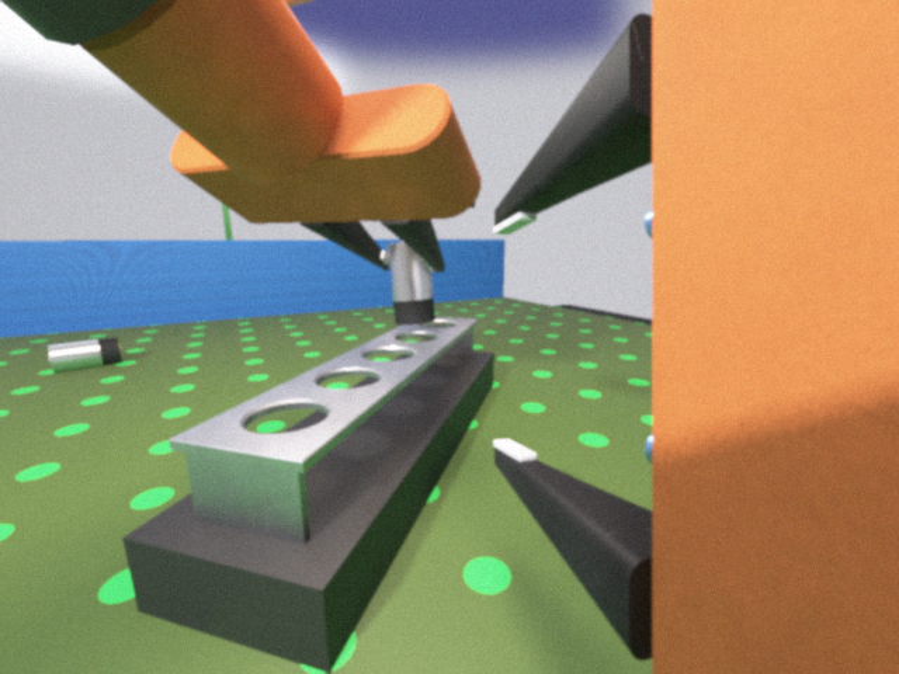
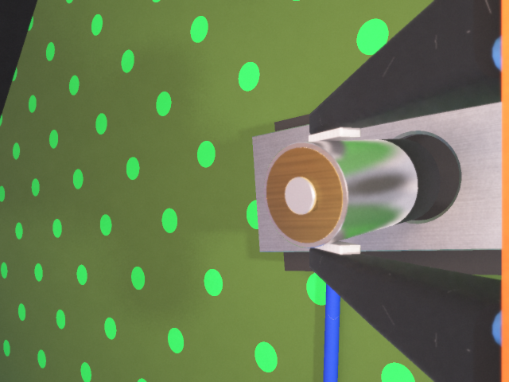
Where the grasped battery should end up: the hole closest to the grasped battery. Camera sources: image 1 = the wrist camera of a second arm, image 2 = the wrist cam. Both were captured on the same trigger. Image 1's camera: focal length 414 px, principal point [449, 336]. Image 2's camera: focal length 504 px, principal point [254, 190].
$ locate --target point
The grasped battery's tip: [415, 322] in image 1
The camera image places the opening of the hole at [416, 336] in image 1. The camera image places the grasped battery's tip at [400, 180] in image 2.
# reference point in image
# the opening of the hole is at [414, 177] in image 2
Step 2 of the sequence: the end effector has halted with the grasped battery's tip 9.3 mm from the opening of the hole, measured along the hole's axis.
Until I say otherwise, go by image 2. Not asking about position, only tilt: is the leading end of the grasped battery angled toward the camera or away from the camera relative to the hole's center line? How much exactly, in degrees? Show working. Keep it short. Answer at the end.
If it were straight, the grasped battery would be seen about 26° from end-on
It's seen about 28° from end-on
Its back end leans 28 - 26 = 2° away from the camera, so its leading end points toward the camera
Final answer: toward, 2 degrees
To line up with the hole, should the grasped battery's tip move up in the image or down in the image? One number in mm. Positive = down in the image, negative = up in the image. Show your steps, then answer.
Leading end at [400, 180], hole at [414, 177]
Gap along the axis ≈ 9.3 mm
Pushed straight in, it lands at [413, 180]
Its miss has a component of 3.3 px down in the image
Scale that way ≈ 3.05 px/mm
Offset = 3.3 / 3.05 = 1.1 mm
Final answer: -1.1
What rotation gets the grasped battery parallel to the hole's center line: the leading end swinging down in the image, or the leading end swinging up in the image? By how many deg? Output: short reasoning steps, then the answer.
Leading end at [400, 180]
50 mm back along its center line: [301, 195]
If it were straight, that would be at [305, 176]
The difference has a component of 19.0 px down in the image
At about 4.13 px/mm, that's 19.0 / 4.13 = 4.6 mm
Its back end leans asin(4.6 / 50) = 5° that way, so its leading end points up in the image
Final answer: down, 5 degrees
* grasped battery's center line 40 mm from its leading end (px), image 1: [409, 259]
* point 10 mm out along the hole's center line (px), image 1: [416, 321]
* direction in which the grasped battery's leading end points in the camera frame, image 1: [0.08, 0.98, 0.17]
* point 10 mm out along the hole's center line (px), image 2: [400, 176]
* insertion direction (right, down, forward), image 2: [0.67, 0.00, 0.74]
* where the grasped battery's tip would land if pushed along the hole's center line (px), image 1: [415, 336]
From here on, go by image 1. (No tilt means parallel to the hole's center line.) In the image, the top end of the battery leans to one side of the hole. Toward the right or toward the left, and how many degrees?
Toward the left, 4°
